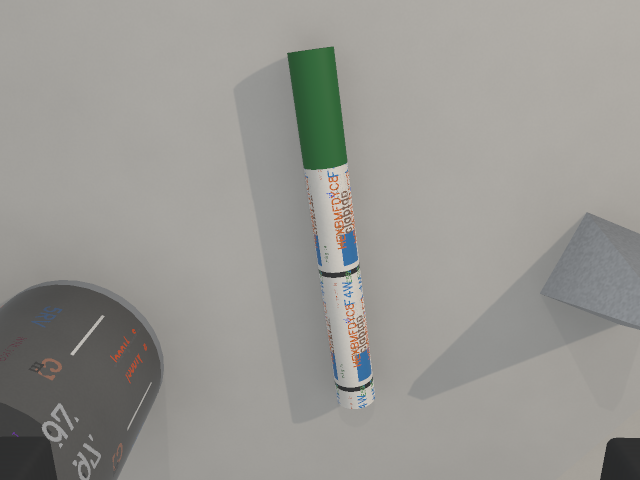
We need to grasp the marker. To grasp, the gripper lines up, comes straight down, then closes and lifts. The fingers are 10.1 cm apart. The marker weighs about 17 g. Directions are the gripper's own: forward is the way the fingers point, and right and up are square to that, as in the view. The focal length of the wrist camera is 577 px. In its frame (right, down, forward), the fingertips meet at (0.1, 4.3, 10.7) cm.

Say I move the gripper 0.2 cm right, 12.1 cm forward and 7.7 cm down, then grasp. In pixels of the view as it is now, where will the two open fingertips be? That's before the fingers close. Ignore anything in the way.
(213, 420) and (449, 420)

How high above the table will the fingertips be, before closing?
0.8 cm

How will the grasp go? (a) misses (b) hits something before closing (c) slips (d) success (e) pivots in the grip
a
